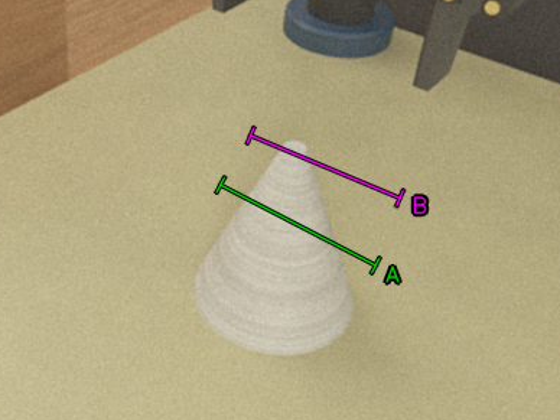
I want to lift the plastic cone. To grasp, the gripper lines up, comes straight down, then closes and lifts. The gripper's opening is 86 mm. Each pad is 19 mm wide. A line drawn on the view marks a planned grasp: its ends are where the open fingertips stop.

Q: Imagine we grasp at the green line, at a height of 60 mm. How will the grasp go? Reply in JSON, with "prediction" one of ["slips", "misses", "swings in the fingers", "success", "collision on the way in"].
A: {"prediction": "success"}
